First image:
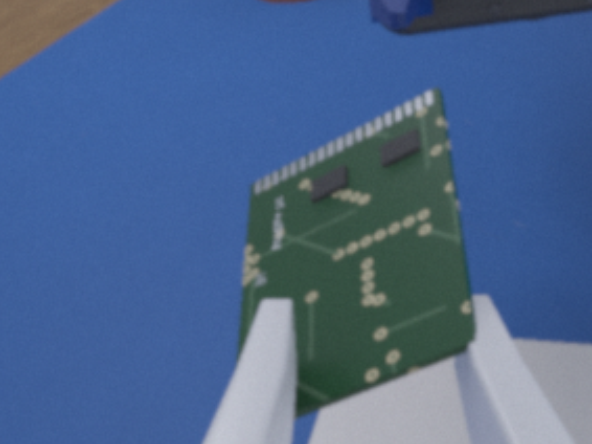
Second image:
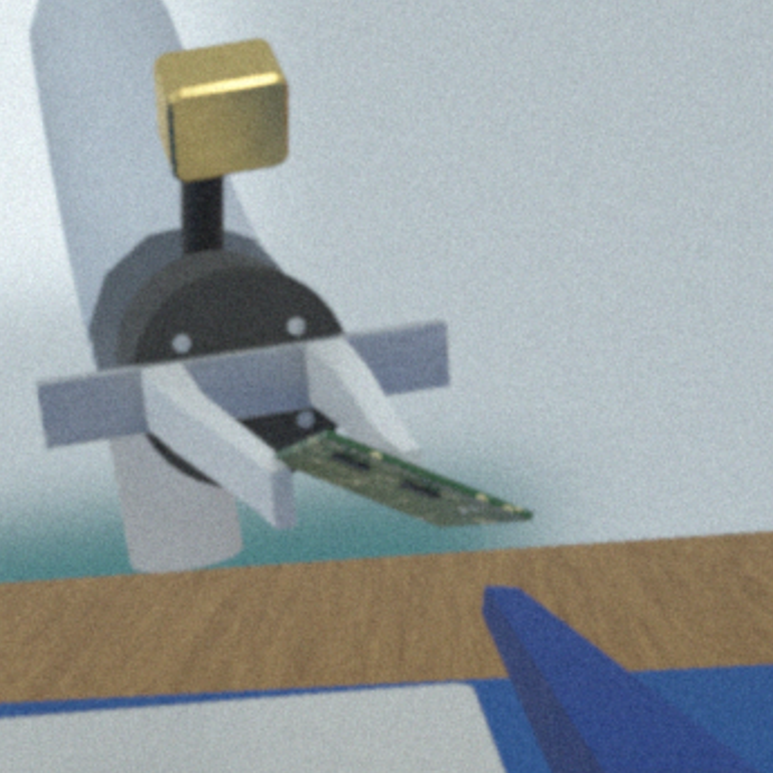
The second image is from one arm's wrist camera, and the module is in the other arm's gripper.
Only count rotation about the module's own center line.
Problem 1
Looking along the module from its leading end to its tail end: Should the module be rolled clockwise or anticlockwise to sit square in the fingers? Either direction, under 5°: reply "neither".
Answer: anticlockwise
